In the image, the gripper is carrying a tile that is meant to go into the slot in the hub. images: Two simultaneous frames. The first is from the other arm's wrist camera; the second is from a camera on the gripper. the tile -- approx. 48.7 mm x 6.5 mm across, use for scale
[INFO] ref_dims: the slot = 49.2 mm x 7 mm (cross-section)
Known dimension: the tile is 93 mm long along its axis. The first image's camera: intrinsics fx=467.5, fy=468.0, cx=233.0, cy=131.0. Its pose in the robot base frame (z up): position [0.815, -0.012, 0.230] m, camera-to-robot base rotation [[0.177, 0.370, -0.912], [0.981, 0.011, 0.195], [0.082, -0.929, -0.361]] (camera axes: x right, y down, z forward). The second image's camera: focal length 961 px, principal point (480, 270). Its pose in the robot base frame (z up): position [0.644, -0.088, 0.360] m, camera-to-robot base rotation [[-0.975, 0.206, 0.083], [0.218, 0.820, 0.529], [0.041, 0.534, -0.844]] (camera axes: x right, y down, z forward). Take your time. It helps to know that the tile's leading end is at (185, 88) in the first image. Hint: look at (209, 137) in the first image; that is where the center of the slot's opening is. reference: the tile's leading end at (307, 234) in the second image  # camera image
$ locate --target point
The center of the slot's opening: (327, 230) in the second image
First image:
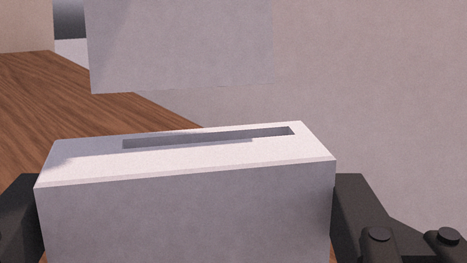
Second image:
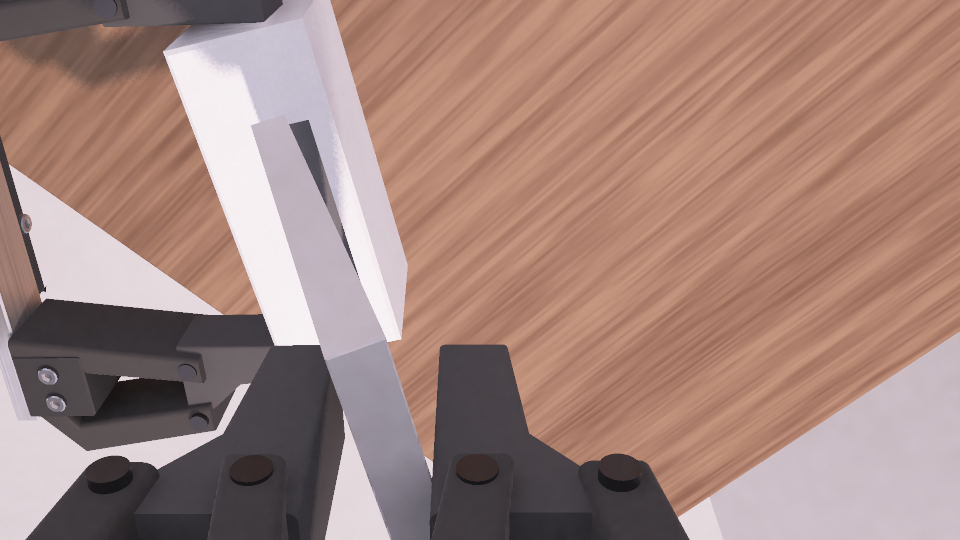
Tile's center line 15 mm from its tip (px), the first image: (181, 32)
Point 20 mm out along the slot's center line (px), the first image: (207, 68)
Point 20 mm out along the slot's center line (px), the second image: (315, 272)
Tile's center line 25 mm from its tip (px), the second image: (326, 284)
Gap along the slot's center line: 15.0 mm
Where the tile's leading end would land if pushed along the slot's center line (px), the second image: (316, 205)
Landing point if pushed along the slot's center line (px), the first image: (188, 139)

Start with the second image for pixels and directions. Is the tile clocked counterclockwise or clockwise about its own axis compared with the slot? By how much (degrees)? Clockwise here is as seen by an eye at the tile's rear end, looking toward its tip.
0°

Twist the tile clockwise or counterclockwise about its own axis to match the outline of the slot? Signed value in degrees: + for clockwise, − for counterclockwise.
0

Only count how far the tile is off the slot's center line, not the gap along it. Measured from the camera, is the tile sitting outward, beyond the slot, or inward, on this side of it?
Inward

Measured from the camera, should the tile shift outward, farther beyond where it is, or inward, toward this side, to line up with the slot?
Outward

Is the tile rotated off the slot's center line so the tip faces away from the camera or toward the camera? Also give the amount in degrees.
8° away

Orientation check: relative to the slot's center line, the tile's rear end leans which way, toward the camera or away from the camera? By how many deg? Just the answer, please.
8° toward

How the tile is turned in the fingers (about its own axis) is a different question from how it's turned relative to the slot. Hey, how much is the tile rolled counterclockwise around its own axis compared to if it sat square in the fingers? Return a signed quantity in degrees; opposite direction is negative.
+14

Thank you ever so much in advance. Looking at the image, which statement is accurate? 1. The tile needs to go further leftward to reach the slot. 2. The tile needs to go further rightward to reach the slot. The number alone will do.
2

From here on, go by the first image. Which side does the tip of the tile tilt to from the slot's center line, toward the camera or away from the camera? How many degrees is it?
15° toward

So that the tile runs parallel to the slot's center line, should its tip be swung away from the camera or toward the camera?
Away
